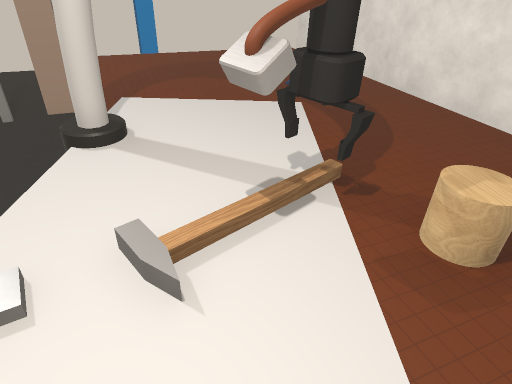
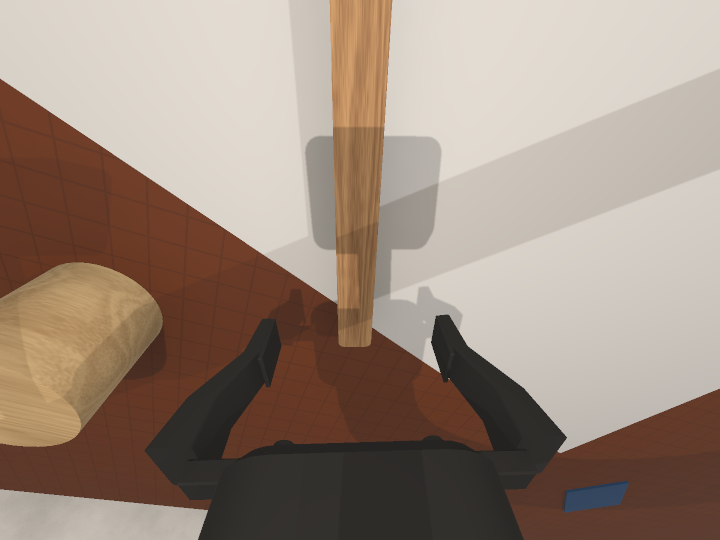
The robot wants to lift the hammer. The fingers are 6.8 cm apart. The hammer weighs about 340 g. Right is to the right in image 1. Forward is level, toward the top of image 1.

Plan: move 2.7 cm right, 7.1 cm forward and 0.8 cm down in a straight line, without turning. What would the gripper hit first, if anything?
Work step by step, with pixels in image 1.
Path of the gripper's tip: (315, 146) to (327, 129)
Height above the table: 5.2 cm to 4.4 cm
Nothing is in the way.
Answer: Nothing
